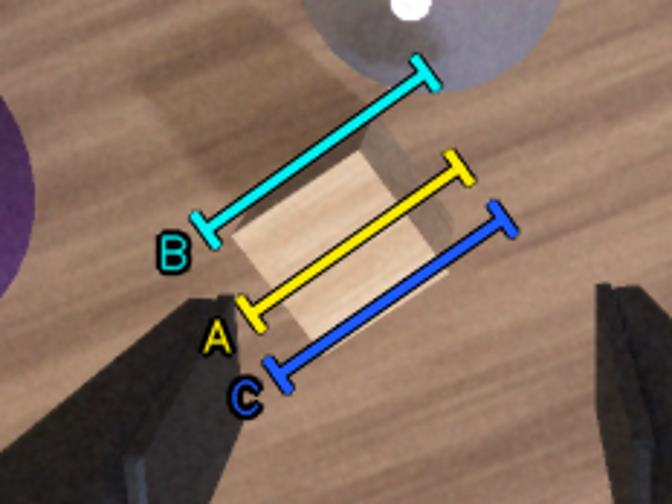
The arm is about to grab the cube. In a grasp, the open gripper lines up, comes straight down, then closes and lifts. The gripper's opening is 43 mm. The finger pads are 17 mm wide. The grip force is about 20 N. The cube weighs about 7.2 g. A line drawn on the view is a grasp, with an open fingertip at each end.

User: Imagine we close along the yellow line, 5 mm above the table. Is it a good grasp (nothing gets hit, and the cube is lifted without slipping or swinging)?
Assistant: Yes.
